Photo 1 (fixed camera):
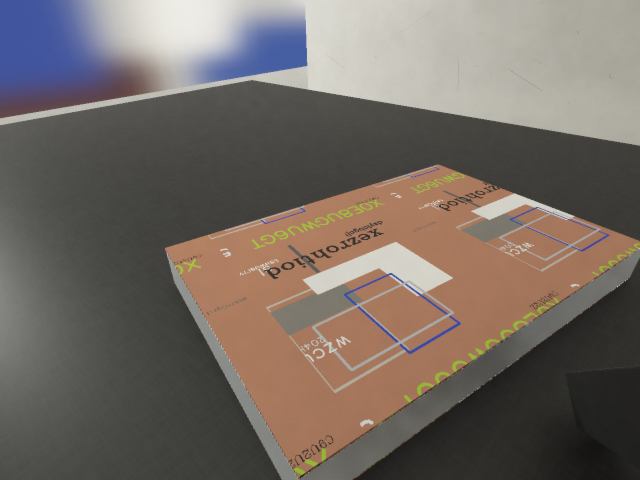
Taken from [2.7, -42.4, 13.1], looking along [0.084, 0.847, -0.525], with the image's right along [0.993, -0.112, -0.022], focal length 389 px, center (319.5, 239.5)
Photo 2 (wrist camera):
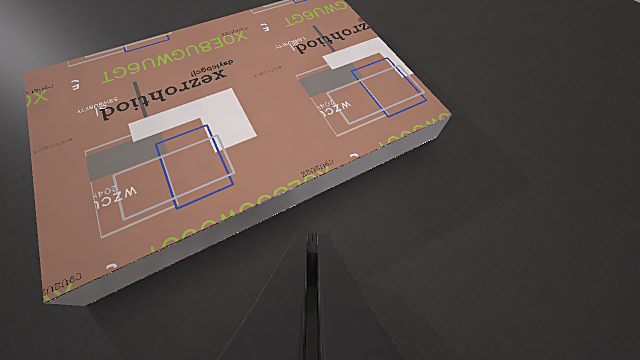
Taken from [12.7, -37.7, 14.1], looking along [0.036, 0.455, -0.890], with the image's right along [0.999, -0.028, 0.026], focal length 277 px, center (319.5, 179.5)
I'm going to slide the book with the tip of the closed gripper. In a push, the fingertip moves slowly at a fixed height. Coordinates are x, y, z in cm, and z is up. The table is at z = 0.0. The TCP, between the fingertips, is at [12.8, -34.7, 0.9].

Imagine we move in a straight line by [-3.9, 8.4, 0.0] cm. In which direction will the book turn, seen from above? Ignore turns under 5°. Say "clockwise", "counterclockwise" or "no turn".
no turn

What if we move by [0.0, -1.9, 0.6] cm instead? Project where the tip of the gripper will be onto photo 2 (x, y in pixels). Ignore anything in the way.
[313, 289]

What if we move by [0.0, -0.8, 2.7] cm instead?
[312, 252]

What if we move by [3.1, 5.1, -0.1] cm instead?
[365, 157]

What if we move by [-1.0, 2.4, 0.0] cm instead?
[292, 202]

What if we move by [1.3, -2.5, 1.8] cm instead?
[347, 303]

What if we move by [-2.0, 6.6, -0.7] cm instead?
[277, 142]
